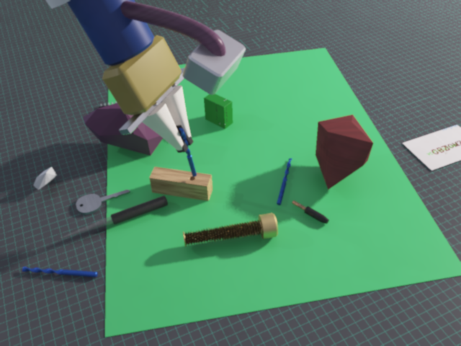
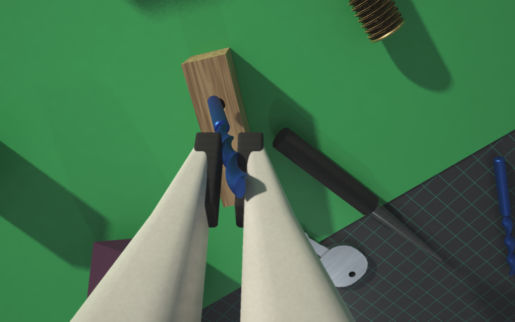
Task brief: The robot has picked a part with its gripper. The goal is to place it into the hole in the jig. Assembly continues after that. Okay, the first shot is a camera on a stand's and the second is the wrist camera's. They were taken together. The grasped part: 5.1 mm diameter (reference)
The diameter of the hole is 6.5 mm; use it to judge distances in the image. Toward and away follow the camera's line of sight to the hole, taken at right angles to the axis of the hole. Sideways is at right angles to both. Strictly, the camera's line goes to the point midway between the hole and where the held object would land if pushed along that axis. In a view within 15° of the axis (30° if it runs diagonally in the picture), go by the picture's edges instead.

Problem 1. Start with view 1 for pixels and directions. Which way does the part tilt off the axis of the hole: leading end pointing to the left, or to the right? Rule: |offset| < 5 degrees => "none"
Right
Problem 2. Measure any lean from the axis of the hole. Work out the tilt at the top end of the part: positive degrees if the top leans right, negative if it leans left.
-6.1°
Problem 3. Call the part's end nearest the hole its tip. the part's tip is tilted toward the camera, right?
no
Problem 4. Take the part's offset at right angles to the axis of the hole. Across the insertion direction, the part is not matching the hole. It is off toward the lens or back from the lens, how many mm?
Toward the lens, 1 mm.
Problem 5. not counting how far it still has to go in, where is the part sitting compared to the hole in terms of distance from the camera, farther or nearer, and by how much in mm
nearer, 1 mm
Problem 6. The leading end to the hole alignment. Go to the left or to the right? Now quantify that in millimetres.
Left, 3 mm
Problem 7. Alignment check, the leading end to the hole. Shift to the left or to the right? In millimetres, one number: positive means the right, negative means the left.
-3
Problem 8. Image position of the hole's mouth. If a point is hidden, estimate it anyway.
x=192, y=178
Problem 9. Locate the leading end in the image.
x=194, y=175
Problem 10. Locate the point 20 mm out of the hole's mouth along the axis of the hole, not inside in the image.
x=190, y=165
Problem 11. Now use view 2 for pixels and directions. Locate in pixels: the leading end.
x=213, y=101
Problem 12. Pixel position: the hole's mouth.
x=217, y=105
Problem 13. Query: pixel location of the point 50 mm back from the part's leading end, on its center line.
x=227, y=146
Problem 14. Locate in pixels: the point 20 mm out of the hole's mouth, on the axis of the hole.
x=212, y=119
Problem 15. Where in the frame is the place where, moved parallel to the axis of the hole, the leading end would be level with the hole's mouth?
x=215, y=98
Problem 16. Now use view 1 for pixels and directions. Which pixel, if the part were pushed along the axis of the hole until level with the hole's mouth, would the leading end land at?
x=195, y=178
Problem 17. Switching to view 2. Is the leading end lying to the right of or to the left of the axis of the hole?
Left
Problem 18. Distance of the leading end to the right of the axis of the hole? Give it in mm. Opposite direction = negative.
-2
